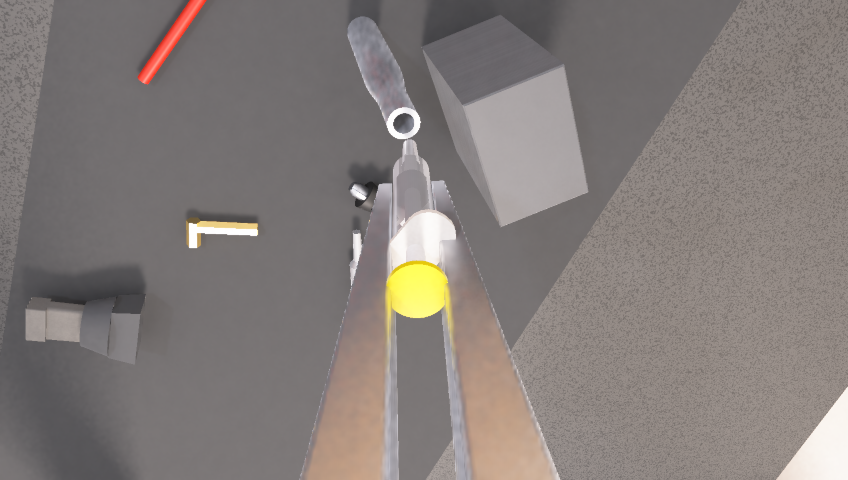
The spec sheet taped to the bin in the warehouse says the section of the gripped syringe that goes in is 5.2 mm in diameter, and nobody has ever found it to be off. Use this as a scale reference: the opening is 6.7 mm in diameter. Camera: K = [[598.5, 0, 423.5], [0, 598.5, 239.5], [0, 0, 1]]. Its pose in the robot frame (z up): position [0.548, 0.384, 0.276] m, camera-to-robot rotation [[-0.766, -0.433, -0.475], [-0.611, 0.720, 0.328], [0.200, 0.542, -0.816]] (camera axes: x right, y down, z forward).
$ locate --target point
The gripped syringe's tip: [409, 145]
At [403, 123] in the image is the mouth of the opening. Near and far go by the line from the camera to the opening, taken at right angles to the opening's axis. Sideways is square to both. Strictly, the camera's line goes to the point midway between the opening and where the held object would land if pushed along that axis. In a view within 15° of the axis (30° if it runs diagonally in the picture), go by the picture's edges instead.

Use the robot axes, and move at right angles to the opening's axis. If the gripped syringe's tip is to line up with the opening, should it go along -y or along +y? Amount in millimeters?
-y, 4.1 mm
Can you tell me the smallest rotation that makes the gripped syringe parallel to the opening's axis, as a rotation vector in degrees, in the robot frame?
[2, -11, 0]
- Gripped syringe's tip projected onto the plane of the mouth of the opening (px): [407, 141]
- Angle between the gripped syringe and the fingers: 10.4 deg
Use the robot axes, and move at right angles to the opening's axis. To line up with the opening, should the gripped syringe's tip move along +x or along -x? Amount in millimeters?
+x, 4.7 mm
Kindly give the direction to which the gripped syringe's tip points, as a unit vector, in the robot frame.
[-0.18, -0.03, -0.98]
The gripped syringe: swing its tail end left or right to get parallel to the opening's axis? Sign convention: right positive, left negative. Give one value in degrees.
6.7
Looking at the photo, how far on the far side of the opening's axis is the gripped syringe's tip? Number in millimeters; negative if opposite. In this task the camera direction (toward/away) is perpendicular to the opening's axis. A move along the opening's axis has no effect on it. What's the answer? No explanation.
6.1
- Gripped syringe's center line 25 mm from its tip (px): [411, 176]
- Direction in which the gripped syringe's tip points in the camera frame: [-0.04, -0.47, 0.88]
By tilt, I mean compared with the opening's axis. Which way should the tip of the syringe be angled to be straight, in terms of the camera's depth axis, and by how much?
Toward the camera, 8.4°
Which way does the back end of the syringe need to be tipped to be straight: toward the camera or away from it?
The back end needs to be tipped away from the camera.
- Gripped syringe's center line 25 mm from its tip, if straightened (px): [426, 183]
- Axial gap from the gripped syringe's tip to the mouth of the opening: 3.1 mm
